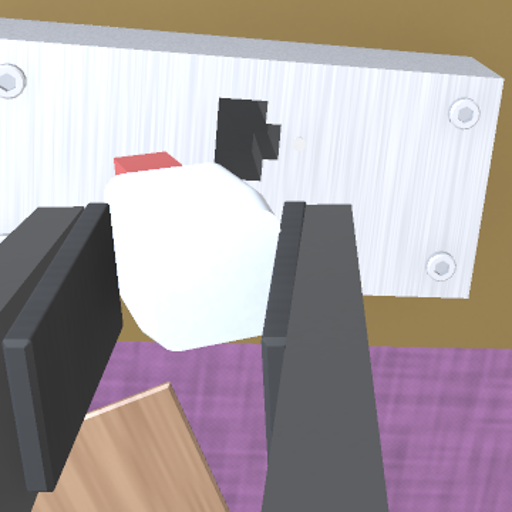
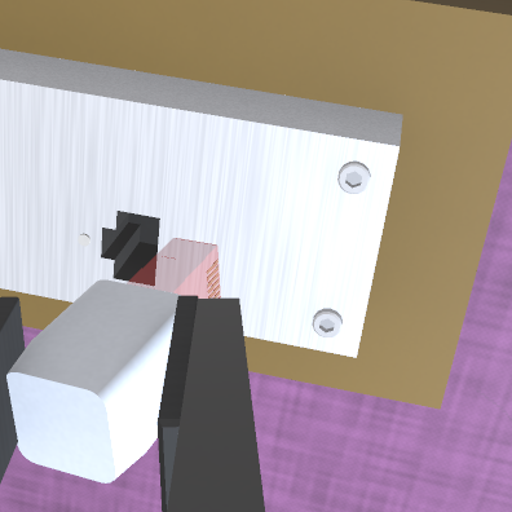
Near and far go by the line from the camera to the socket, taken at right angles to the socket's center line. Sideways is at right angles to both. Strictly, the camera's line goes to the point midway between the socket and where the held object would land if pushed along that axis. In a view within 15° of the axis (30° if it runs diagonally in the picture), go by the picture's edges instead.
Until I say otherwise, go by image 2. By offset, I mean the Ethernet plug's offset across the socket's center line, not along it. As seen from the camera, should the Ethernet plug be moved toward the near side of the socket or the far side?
far
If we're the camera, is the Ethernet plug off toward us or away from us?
toward us
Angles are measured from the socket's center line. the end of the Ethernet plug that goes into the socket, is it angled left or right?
right
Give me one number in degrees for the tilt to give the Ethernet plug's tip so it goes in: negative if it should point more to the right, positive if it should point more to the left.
+9°
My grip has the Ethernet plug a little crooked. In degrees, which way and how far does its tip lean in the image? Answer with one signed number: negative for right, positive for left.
-9°
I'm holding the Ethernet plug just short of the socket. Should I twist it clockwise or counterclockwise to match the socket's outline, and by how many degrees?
Clockwise, 8 degrees.
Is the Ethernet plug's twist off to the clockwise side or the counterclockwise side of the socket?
counterclockwise
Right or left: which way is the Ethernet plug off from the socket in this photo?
It's off to the right.
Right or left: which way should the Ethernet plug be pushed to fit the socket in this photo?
It should be pushed to the left.
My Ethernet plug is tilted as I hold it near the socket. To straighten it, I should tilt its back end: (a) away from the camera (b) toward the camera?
b
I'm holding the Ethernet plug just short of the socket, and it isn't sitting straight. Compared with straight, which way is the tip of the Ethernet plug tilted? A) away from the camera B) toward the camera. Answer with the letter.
B
